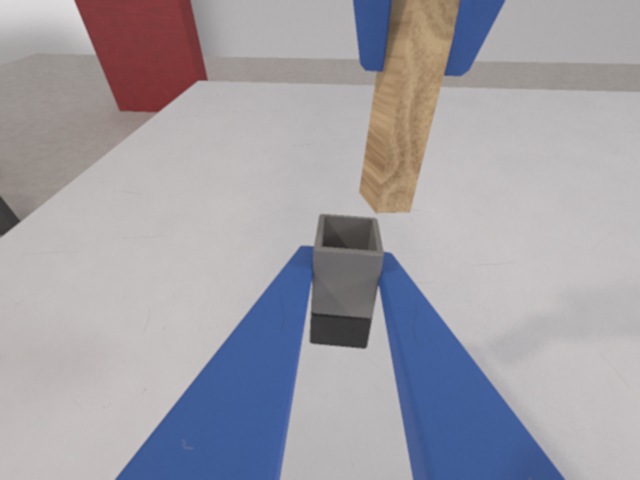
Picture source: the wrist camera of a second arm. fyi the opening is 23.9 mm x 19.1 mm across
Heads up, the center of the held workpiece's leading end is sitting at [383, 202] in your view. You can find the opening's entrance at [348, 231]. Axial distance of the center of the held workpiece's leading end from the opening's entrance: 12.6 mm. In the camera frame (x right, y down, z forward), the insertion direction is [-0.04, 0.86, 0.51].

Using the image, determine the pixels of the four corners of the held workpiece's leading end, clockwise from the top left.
[358, 192], [389, 192], [410, 212], [375, 213]
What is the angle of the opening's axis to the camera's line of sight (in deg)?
62
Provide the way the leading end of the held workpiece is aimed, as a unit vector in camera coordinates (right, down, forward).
[-0.07, 0.85, 0.52]
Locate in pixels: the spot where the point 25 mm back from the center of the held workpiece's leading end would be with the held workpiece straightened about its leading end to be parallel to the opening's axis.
[395, 126]
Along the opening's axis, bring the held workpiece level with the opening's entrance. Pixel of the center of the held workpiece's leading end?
[377, 234]
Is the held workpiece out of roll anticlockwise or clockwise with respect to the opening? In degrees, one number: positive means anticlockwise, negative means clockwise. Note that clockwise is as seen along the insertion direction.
16
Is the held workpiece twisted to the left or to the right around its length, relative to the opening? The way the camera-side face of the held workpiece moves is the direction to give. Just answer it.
right
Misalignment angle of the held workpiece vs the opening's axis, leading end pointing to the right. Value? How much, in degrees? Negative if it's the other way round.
-2
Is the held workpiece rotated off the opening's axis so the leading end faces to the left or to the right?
left
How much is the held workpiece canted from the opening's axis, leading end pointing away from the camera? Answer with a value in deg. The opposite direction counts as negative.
0
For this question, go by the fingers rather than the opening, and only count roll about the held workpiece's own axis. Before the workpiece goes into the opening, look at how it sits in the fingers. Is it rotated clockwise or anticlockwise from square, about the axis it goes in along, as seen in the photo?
It's rotated anticlockwise from square.
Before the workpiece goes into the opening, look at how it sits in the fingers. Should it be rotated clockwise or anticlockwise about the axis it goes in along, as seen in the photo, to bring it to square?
It should be rotated clockwise.
